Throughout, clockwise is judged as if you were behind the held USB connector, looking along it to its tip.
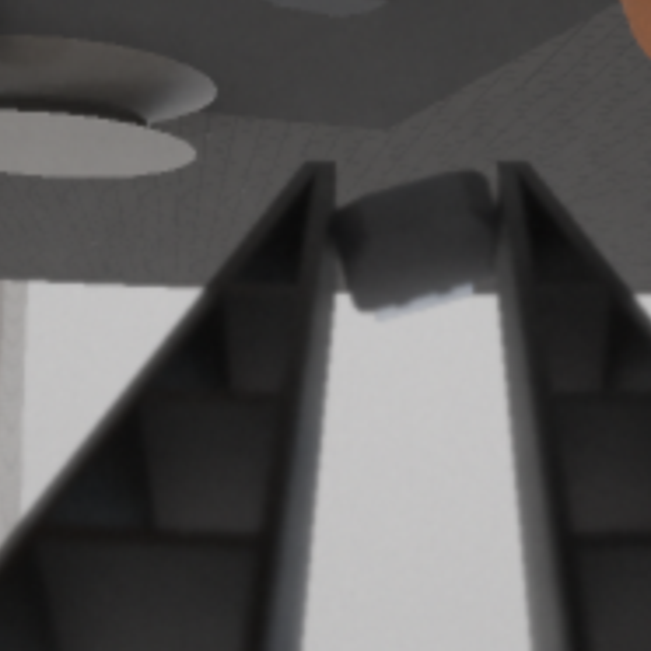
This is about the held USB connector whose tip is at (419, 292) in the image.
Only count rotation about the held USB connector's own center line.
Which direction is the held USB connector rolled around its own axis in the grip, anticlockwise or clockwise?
Anticlockwise
